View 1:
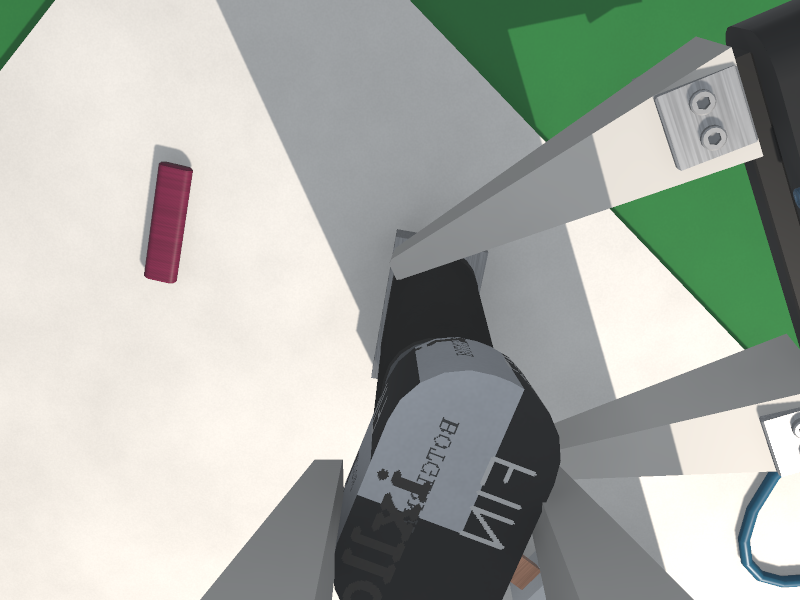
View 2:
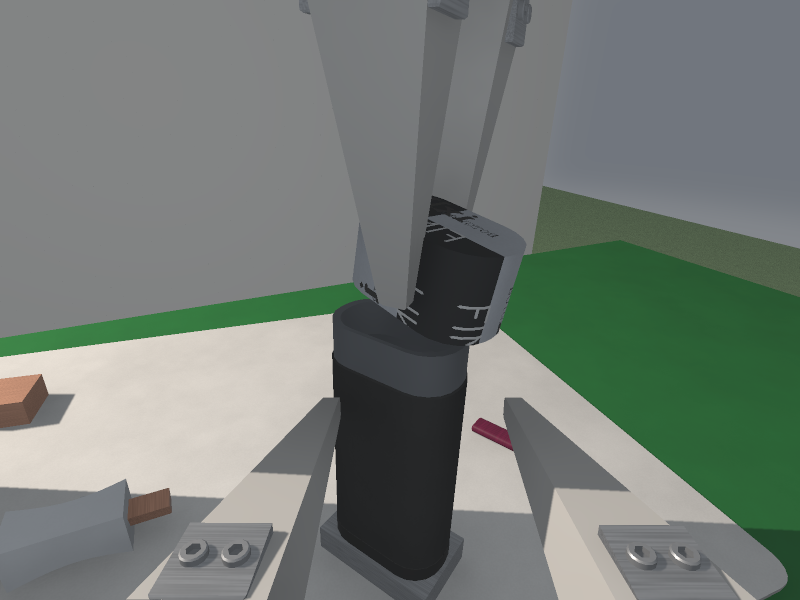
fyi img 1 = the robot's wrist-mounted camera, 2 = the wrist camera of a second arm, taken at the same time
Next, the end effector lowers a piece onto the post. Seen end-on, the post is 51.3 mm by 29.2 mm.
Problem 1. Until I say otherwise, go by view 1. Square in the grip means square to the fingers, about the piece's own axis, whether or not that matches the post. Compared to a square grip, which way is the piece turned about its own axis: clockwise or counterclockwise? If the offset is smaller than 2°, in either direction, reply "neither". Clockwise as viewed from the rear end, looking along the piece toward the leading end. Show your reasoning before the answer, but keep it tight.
Across its leading end, its midline runs from x=366, y=430 to x=504, y=483
Square in the fingers, that would run from x=361, y=457 to x=510, y=456
So it's rolled about 22° clockwise
So: Clockwise
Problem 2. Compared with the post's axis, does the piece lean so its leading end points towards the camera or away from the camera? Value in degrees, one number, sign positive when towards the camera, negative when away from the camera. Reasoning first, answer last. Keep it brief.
If it were straight, the piece would be seen about 30° from end-on
It's seen about 21° from end-on
Its rear end leans 30 - 21 = 9° towards the camera, so its leading end points away from the camera
So: -9
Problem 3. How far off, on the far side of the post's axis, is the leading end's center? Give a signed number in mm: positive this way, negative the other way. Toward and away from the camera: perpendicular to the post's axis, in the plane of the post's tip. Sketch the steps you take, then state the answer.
View 1: leading end at x=435, y=457, post at x=435, y=464
View 2: leading end at x=423, y=299, post at x=399, y=324
Let g be the gap along the axis, d the offset away from view 1's camera, and s the offset to the right in view 1
s ≈ 0.2 mm
In view 1 it looks -1.6 mm out along the axis: 0.5 g + 0.86 d = -1.6
In view 2 it looks 8.7 mm out along the axis: 0.89 g + 0.16 d - 0.43 s = 8.7
Solving: g = 11.4 mm, d = -8.5 mm
So: -8.5
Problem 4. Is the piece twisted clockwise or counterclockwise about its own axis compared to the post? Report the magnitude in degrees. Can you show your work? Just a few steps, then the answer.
Across its leading end, its midline runs from x=366, y=430 to x=504, y=483
Matched to the post, that would run from x=362, y=445 to x=508, y=469
So it's rolled about 12° clockwise
So: Clockwise, 12°
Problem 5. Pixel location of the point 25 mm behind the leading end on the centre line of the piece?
x=443, y=505
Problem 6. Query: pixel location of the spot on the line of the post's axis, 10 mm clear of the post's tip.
x=436, y=487
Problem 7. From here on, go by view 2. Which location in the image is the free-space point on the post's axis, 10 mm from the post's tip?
x=400, y=298
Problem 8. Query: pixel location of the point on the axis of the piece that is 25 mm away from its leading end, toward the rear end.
x=438, y=229
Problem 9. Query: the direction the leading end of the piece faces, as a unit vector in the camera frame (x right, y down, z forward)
[-0.16, 0.86, 0.49]
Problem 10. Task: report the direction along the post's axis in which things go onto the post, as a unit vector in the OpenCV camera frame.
[-0.03, 0.91, 0.41]
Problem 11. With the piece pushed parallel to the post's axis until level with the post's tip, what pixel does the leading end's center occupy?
x=421, y=329
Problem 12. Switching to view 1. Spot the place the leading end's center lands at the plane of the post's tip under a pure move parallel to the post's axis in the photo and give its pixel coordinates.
x=434, y=432
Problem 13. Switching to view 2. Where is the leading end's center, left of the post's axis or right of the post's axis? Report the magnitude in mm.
Right, 7.9 mm
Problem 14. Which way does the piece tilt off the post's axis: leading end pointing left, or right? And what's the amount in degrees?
Left, 7°
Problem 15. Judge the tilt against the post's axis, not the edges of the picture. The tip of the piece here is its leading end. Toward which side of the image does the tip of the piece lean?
Left
